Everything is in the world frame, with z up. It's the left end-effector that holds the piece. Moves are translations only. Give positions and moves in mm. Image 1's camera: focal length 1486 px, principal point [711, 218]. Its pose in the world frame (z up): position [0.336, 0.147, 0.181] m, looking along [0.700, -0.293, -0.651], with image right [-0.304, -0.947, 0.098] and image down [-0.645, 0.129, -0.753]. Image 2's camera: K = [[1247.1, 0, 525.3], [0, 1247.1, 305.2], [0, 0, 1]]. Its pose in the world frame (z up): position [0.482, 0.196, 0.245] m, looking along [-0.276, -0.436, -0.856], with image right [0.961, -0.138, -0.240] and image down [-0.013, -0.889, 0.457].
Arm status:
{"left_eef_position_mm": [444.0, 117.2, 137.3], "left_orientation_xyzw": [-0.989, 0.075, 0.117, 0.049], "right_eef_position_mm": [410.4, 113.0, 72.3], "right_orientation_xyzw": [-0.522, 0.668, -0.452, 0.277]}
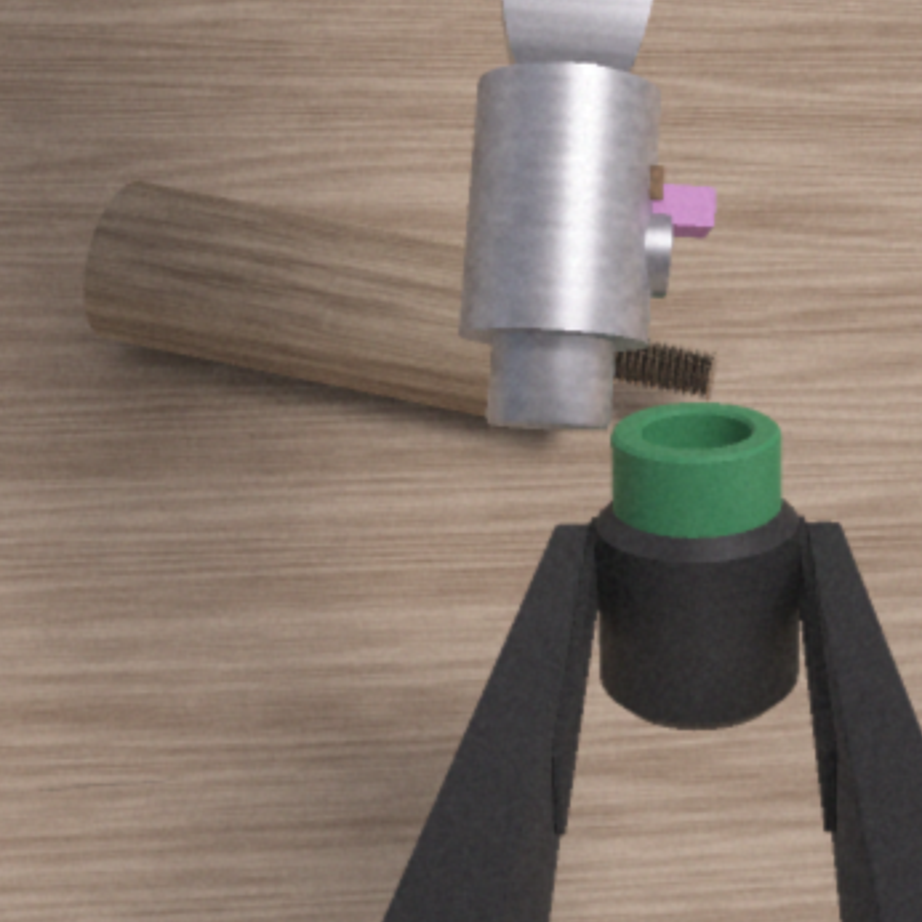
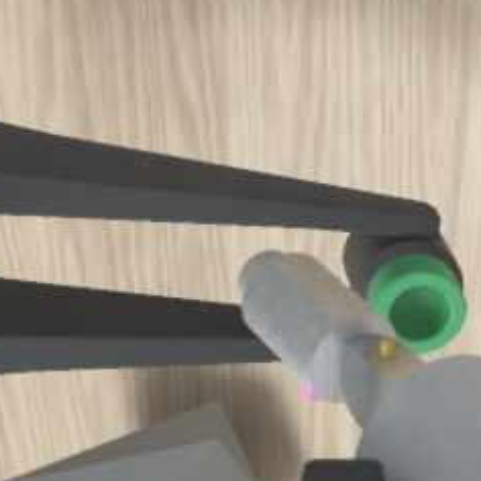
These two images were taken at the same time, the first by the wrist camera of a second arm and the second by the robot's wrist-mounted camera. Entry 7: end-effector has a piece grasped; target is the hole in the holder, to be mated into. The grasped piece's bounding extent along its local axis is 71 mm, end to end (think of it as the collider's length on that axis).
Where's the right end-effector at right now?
[410.4, 113.0, 72.3]
